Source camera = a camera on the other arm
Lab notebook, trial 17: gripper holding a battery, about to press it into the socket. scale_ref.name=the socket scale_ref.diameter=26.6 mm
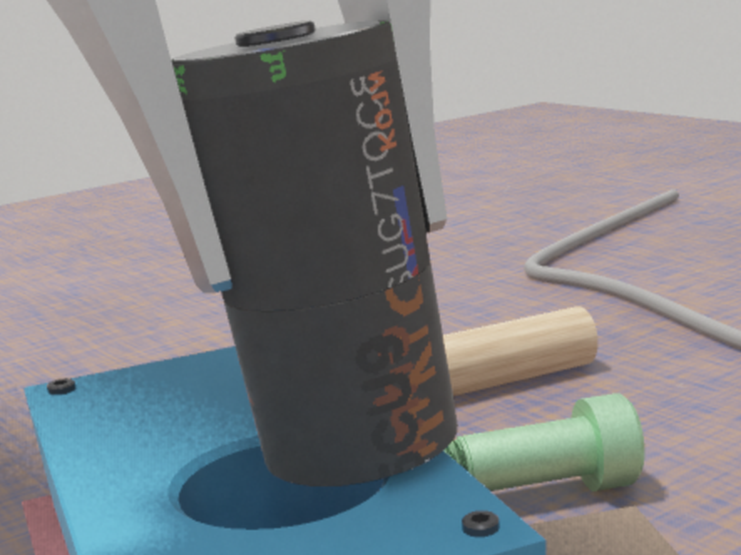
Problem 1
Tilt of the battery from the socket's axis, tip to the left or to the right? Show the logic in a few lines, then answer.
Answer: Tip at x=362, y=443
50 mm back along its center line: x=276, y=39
If it were straight, that would be at x=318, y=35
The difference has a component of 41.9 px to the left
At about 8.98 px/mm, that's 41.9 / 8.98 = 4.7 mm
Its back end leans asin(4.7 / 50) = 5° that way, so its tip points to the right
Answer: right

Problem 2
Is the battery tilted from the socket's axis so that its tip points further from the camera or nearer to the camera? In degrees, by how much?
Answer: nearer, 1°

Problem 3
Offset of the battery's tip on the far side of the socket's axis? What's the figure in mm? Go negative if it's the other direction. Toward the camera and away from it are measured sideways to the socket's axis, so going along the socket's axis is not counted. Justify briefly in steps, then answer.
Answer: Tip at x=362, y=443, socket at x=280, y=475
Gap along the axis ≈ 1.3 mm
Pushed straight in, it lands at x=363, y=452
Its miss has a component of 13.1 px further from the camera
Scale that way ≈ 3.19 px/mm
Offset = 13.1 / 3.19 = 4.1 mm
Answer: 4.1

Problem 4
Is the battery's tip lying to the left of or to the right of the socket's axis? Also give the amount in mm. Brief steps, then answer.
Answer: Tip at x=362, y=443, socket at x=280, y=475
Gap along the axis ≈ 1.3 mm
Pushed straight in, it lands at x=363, y=452
Its miss has a component of 84.5 px to the right
Scale that way ≈ 7.64 px/mm
Offset = 84.5 / 7.64 = 11.1 mm
Answer: right, 11.1 mm

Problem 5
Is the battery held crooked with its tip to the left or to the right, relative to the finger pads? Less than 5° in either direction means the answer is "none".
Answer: none
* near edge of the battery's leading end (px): x=370, y=483
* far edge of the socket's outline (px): x=278, y=435
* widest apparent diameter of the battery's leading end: 195 px
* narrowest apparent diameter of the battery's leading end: 75 px
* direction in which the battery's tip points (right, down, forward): [0.16, 0.87, 0.47]
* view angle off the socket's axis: 65°
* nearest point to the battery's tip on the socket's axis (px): x=279, y=466
